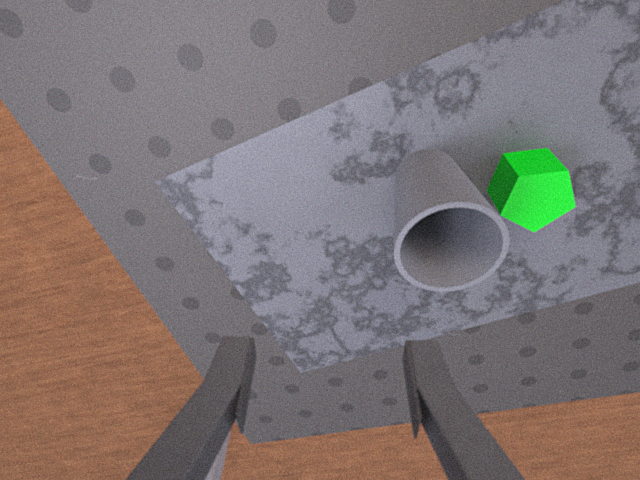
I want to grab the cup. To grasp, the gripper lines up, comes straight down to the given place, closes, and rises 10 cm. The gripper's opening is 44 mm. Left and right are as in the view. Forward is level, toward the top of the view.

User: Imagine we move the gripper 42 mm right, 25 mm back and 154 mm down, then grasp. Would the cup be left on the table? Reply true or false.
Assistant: true

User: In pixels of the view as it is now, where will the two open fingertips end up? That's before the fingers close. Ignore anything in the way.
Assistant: [363, 177] and [436, 178]

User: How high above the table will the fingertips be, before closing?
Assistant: 54 mm

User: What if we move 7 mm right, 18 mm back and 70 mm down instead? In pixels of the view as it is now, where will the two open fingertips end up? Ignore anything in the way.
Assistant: [298, 251] and [396, 253]

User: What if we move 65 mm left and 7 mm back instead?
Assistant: [49, 357] and [190, 360]

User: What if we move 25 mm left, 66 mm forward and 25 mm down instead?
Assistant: [152, 96] and [323, 98]

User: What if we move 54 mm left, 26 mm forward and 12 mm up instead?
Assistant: [17, 311] and [196, 314]
